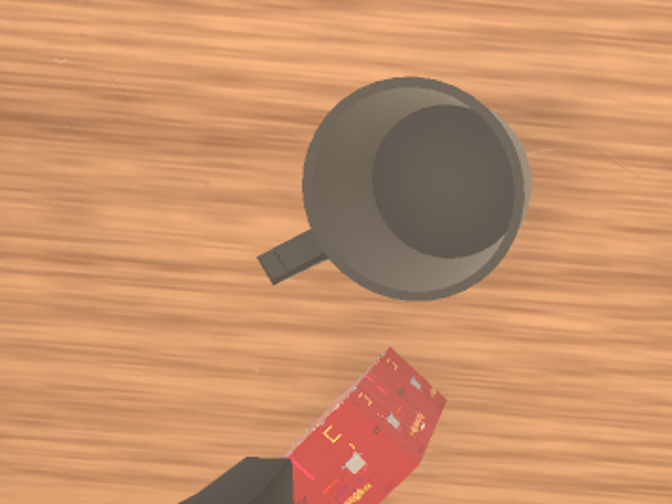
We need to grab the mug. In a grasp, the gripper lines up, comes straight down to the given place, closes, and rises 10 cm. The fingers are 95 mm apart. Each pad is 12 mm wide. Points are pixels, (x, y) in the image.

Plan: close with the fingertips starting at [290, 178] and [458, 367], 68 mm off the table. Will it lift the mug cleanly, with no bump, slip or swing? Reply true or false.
true
